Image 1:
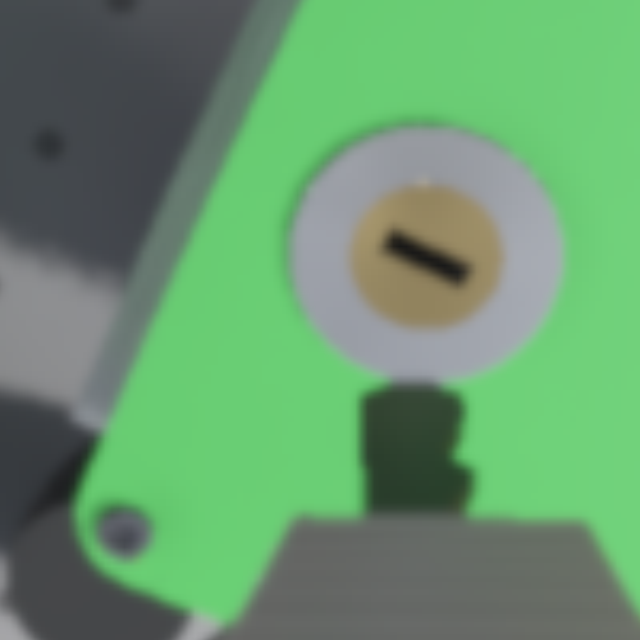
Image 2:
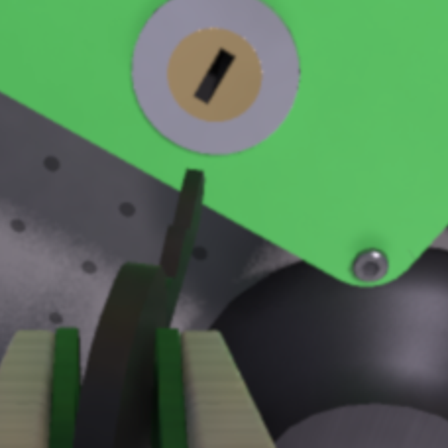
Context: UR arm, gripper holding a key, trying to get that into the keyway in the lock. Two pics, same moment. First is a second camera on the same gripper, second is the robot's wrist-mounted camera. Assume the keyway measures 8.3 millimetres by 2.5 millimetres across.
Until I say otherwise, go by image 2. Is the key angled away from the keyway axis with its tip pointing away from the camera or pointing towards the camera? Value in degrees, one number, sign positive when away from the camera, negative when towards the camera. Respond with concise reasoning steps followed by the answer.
If it were straight, the key would be seen about 31° from end-on
It's seen about 28° from end-on
Its rear end leans 31 - 28 = 3° towards the camera, so its tip points away from the camera
Answer: 3
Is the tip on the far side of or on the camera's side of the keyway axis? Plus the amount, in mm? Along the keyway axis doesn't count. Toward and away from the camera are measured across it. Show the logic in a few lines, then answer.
Image 2: tip at (196, 186), keyway at (214, 76)
Image 1: tip at (410, 392), keyway at (426, 258)
Let g be the gap along the axis, d the offset away from image 2's camera, and s the offset to the right in image 2
s ≈ 2.1 mm
In image 2 it looks 12.7 mm out along the axis: 0.43 g + 0.9 d - 0.02 s = 12.7
In image 1 it looks -1.0 mm across the axis (right is positive): -0.98 d - 0.22 s = -1.0
Solving: g = 28.5 mm, d = 0.5 mm
Answer: far side, 0.5 mm
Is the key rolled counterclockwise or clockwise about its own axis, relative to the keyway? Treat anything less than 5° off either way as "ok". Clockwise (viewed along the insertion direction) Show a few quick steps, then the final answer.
Across its tip, its midline runs from (188, 185) to (204, 187)
Matched to the keyway, that would run from (189, 182) to (203, 190)
So it's rolled about 25° counterclockwise
Answer: counterclockwise
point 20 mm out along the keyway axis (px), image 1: (425, 330)
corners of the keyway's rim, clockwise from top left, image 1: (390, 226), (474, 265), (461, 289), (378, 250)
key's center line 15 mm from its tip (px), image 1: (420, 475)
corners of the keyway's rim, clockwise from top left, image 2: (220, 47), (236, 56), (207, 104), (192, 96)
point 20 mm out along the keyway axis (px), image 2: (192, 144)
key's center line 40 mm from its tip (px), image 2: (135, 386)
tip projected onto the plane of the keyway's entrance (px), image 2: (227, 84)
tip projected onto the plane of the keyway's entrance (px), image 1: (414, 278)
